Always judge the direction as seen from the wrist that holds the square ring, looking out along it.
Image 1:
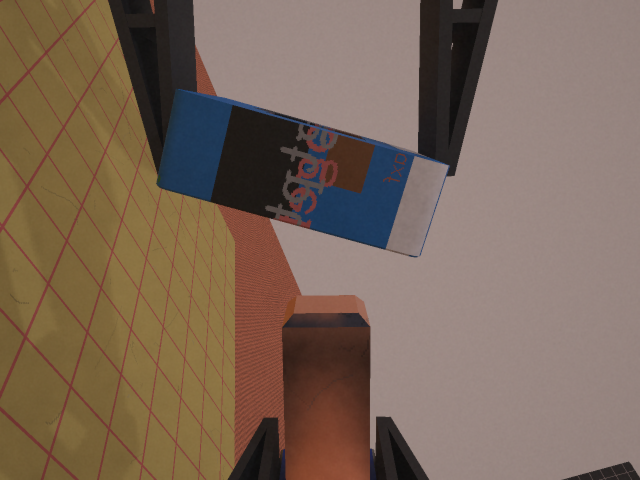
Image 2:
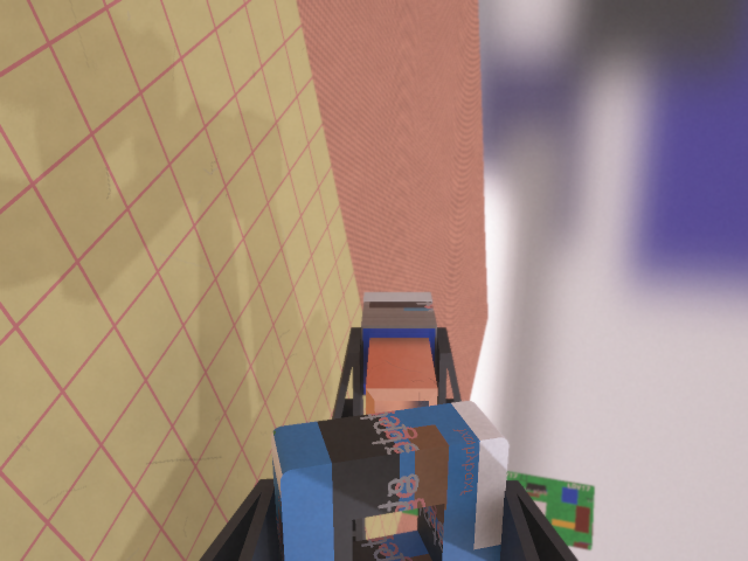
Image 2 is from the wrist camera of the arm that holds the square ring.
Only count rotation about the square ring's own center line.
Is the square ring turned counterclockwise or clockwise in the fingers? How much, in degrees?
0 degrees
